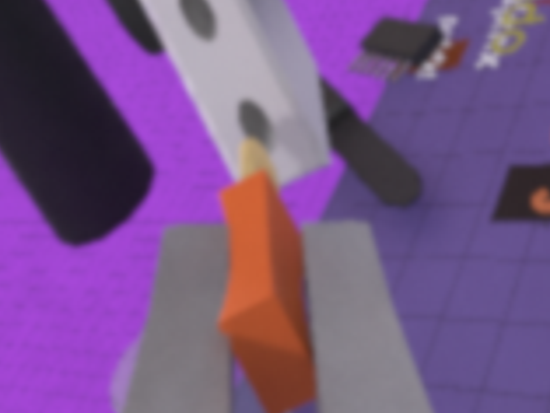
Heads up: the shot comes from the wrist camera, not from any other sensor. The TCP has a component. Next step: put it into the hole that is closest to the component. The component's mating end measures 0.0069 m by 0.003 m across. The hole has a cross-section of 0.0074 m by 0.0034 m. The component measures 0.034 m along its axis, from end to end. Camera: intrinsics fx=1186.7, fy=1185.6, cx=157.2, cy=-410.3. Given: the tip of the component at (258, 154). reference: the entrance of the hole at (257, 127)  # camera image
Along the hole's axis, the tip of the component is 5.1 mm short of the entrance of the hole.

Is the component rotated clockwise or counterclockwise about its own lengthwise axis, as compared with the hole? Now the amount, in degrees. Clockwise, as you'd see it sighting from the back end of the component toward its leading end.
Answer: counterclockwise, 3 degrees
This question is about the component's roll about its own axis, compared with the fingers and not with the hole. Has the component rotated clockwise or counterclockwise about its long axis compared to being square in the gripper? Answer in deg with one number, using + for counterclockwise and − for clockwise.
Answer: 26
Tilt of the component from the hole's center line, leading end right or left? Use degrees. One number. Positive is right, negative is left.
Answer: 0
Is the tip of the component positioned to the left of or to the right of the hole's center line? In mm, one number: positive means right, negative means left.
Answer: 0.1
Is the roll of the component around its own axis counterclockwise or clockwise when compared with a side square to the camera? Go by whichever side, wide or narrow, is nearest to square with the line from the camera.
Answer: counterclockwise
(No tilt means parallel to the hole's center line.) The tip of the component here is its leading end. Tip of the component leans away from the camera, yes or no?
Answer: Yes
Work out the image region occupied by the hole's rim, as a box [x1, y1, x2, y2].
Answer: [237, 99, 276, 155]
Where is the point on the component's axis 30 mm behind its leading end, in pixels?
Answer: (270, 326)
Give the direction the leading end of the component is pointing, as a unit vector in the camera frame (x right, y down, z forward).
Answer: [0.05, -0.02, 1.00]
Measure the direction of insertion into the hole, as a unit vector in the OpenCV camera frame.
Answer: [0.06, -0.12, 0.99]
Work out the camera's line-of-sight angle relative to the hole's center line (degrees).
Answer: 31 degrees
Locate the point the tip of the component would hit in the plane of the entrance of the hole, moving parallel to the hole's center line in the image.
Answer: (257, 128)
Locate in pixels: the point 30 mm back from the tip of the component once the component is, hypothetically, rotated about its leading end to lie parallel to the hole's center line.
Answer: (269, 360)
